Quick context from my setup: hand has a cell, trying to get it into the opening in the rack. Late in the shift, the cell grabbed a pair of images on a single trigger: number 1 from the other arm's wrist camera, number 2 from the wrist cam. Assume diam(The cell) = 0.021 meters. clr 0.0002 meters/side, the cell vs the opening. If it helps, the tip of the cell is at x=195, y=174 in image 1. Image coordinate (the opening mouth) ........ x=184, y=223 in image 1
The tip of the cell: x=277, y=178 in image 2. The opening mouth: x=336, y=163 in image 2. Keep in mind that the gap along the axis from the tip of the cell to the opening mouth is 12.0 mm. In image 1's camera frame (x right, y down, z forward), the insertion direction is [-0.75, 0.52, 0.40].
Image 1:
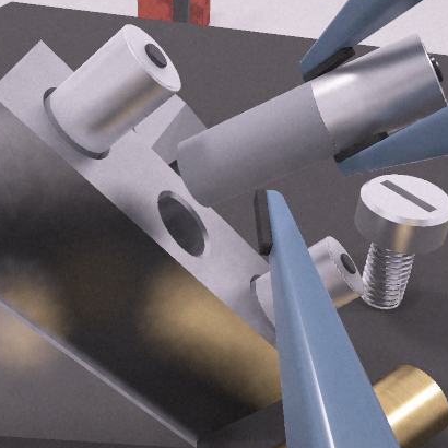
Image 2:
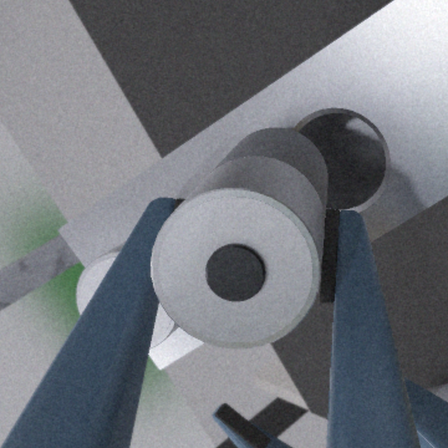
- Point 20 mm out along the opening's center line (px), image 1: x=235, y=188
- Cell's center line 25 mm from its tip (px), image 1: x=270, y=141
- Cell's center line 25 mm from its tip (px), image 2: x=266, y=201
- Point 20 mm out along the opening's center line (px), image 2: x=316, y=179
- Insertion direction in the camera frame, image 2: [0.11, -0.26, 0.96]
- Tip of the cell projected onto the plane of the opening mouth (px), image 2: x=291, y=168
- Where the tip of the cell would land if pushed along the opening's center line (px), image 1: x=165, y=196
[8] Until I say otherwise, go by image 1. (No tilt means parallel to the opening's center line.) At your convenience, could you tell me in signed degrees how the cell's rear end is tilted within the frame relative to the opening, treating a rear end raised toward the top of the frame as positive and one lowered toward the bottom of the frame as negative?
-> -11°
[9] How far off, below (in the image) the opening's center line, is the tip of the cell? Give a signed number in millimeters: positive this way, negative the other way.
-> -10.2
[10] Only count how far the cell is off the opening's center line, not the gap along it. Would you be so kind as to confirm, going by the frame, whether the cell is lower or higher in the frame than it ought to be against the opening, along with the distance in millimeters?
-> Higher, 10.2 mm
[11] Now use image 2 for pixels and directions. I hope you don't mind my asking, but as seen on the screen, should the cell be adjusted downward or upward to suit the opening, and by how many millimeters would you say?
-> Upward, 1.4 mm
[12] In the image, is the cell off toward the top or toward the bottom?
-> Bottom
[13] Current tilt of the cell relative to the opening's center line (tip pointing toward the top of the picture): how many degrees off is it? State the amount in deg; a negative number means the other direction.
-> -1
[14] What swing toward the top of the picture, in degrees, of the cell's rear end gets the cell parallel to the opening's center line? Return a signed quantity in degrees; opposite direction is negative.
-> -1
